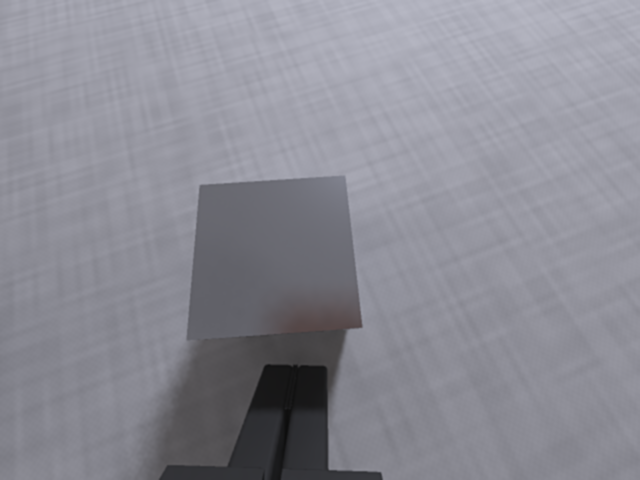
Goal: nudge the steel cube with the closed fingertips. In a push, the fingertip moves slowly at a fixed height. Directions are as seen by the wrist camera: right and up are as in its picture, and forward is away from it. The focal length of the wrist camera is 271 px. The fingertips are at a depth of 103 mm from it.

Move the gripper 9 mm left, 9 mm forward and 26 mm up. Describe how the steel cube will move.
It slides, and turns clockwise by about 5° (seen from above).

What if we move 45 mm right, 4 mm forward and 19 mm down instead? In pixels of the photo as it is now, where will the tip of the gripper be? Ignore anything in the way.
[411, 431]

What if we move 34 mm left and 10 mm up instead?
[206, 362]

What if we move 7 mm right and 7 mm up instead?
[313, 370]
